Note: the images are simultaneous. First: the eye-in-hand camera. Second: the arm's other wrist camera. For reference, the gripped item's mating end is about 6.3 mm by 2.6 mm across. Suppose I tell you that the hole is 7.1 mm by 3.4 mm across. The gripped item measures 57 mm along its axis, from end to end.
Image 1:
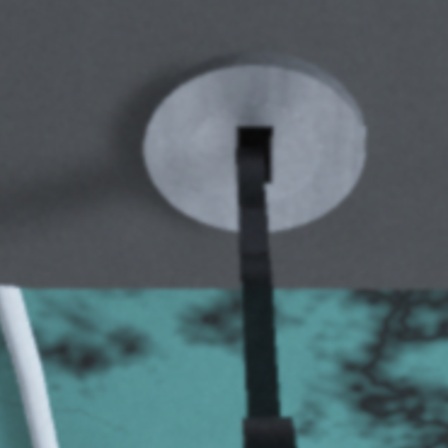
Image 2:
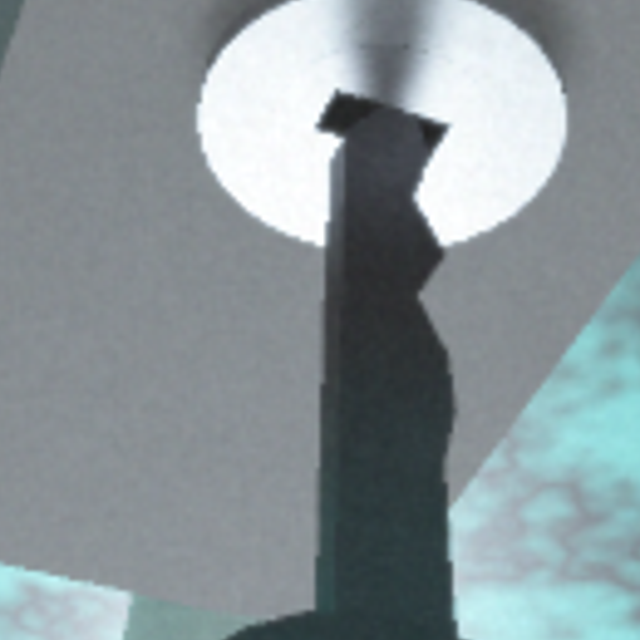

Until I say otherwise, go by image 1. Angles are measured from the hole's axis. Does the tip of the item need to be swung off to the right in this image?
Yes.
